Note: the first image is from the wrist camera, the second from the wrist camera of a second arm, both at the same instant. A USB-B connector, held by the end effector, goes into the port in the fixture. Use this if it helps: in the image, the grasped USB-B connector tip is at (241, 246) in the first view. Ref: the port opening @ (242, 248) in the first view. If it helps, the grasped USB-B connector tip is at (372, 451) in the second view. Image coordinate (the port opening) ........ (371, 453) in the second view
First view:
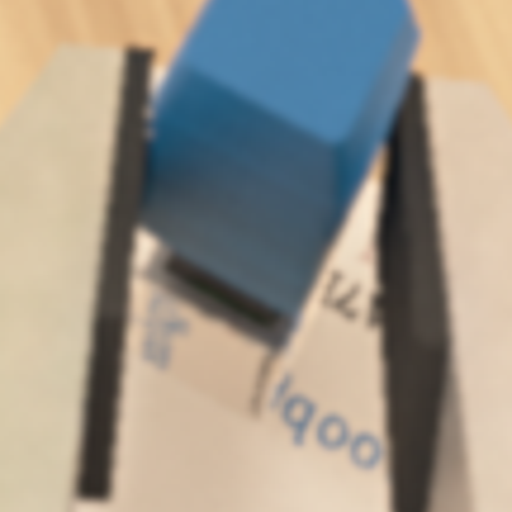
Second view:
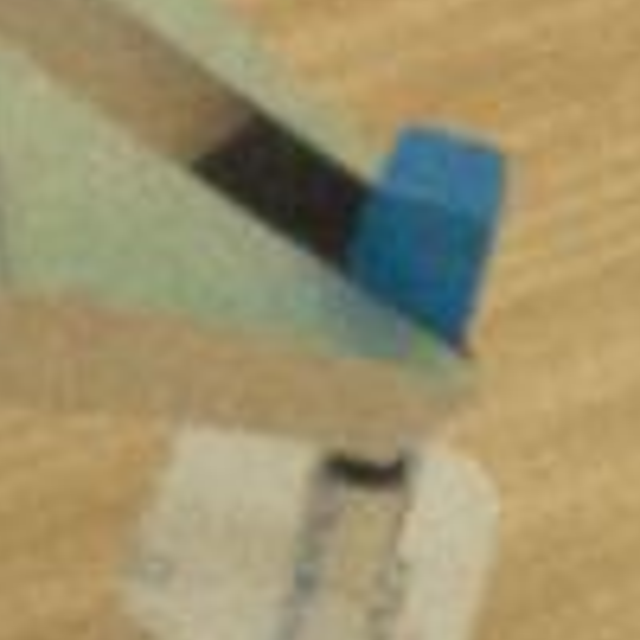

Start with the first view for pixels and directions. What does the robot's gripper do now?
It's lined up and straight, so guide it straight in.
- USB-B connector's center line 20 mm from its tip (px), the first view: (267, 149)
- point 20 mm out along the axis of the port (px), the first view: (266, 151)
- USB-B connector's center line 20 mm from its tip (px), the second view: (406, 320)
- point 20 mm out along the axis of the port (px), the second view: (404, 320)
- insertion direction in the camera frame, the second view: [-0.07, 0.69, 0.72]
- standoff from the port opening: 0.000 m
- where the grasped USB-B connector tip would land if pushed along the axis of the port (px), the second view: (371, 452)
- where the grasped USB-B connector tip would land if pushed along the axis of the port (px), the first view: (241, 247)
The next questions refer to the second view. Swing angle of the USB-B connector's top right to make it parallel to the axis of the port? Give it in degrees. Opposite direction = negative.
0
